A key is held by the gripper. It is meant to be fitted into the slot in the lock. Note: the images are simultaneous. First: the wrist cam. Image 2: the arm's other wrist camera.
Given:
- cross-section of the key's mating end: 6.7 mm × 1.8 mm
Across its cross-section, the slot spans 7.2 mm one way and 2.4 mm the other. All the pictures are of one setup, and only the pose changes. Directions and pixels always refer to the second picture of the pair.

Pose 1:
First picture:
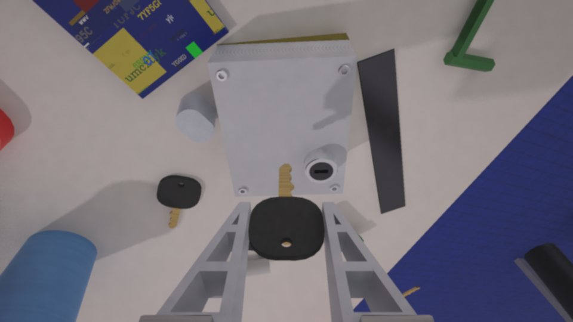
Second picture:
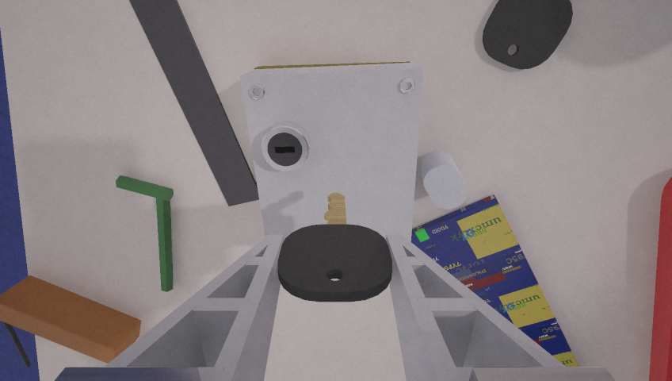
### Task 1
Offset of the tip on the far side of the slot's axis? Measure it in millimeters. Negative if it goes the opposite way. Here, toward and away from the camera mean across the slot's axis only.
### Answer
9

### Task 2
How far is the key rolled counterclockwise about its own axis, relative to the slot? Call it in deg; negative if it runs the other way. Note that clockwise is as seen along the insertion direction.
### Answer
-2

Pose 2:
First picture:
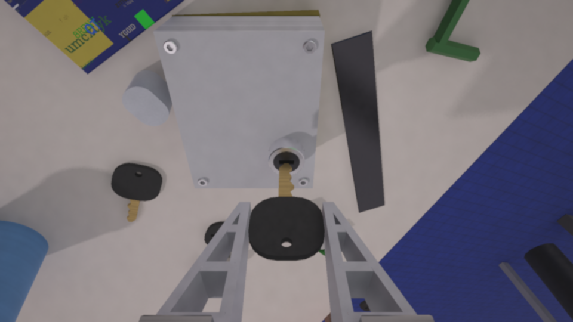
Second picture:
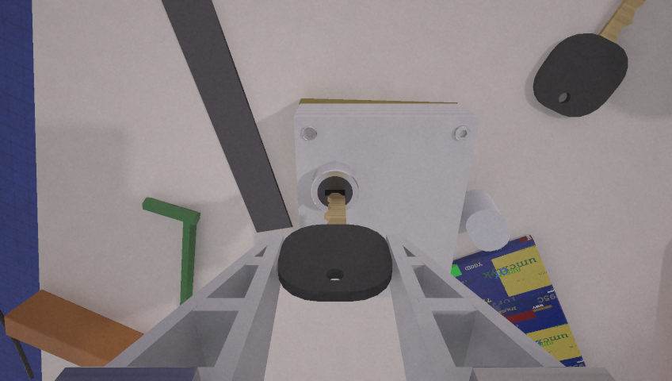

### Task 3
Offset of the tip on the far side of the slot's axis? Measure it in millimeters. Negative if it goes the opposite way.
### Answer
0

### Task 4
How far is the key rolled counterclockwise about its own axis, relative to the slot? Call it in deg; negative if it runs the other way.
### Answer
0

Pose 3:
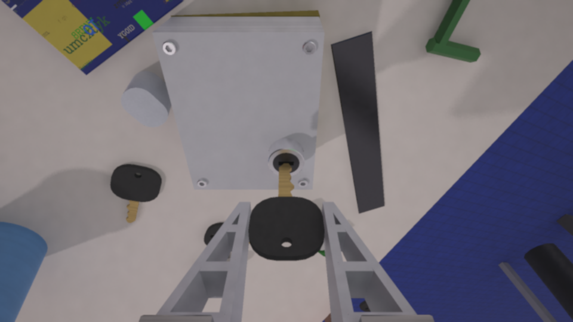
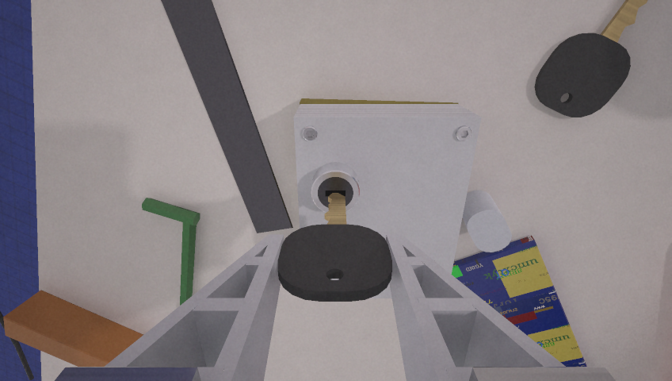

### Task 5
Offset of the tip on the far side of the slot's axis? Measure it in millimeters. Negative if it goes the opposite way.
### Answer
0

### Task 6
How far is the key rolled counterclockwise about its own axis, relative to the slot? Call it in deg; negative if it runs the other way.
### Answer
0

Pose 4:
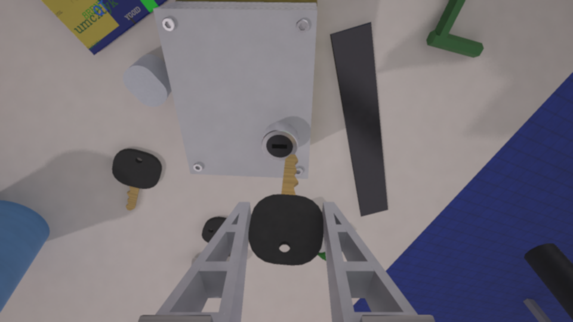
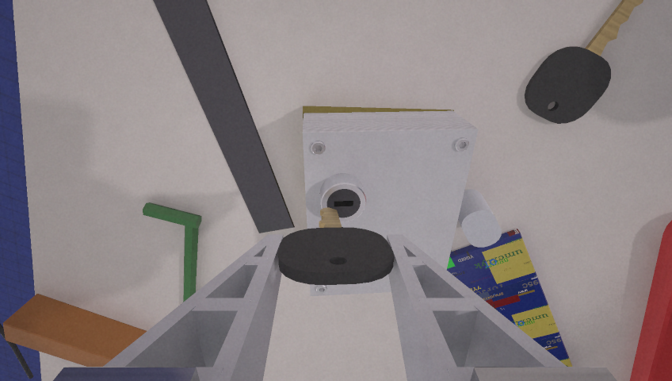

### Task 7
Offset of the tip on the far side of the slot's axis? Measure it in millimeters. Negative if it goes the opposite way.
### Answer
-2

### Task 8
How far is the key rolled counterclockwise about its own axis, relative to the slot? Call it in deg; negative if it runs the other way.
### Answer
-1
